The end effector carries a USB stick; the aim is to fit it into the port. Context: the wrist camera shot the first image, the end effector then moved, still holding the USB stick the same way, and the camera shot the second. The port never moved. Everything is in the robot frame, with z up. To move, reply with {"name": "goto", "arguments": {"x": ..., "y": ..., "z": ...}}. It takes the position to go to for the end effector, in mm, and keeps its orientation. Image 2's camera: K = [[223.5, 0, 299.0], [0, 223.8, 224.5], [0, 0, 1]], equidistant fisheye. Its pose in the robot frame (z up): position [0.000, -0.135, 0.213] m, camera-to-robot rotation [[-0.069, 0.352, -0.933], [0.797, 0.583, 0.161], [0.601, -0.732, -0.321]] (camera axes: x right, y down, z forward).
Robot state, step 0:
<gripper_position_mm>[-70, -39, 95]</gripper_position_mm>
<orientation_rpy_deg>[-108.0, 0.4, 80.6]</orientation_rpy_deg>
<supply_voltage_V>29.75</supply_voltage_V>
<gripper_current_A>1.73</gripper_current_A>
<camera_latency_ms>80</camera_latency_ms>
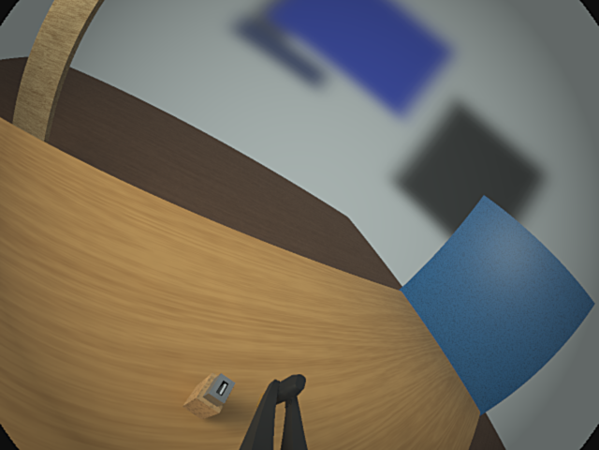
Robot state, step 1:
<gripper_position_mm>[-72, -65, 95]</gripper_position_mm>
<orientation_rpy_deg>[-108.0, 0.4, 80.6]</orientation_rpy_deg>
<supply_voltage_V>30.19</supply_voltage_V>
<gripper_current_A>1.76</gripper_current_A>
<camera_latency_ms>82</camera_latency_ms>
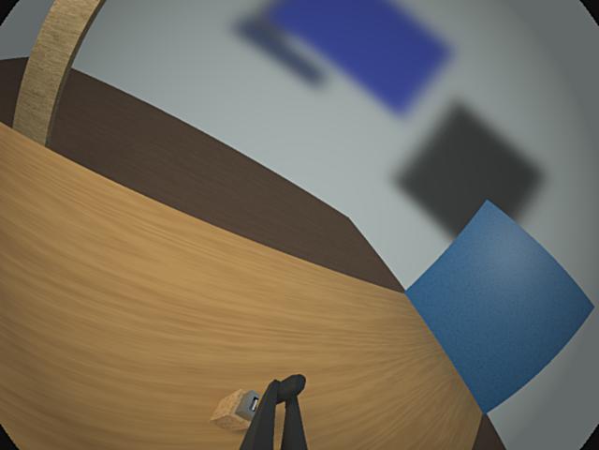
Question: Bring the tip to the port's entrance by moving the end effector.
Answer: {"name": "goto", "arguments": {"x": -73, "y": -64, "z": 84}}
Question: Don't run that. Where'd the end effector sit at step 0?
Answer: [-70, -39, 95]
